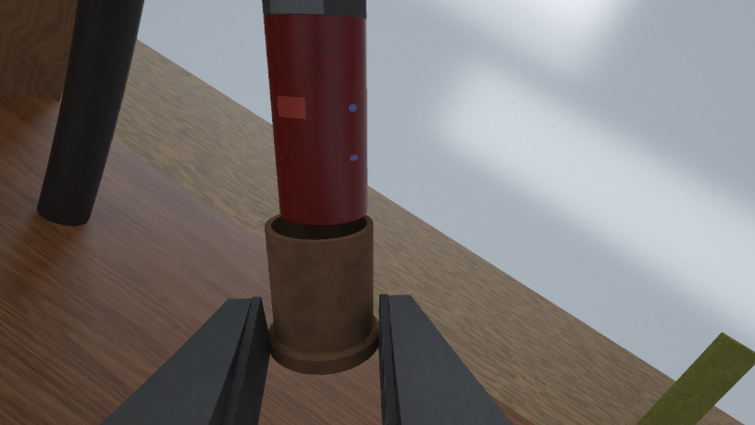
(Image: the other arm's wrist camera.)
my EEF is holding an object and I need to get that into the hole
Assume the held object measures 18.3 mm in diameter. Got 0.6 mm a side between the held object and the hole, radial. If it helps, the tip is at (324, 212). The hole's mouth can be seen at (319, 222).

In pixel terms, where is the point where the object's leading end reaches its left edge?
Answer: (280, 213)
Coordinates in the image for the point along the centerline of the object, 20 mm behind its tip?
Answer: (320, 114)
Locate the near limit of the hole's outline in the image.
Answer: (320, 239)
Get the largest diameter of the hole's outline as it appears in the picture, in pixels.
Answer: 96
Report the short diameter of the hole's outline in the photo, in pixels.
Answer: 30
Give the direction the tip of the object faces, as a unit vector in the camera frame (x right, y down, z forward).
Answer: [-0.02, 0.92, 0.40]
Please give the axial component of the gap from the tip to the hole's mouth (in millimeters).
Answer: 1.4
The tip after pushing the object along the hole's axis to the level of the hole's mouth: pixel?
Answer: (324, 218)
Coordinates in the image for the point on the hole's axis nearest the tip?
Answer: (319, 216)
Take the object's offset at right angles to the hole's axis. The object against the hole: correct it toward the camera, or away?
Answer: toward the camera
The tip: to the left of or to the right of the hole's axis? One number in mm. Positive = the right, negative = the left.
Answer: 1.1
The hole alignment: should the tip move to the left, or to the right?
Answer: left
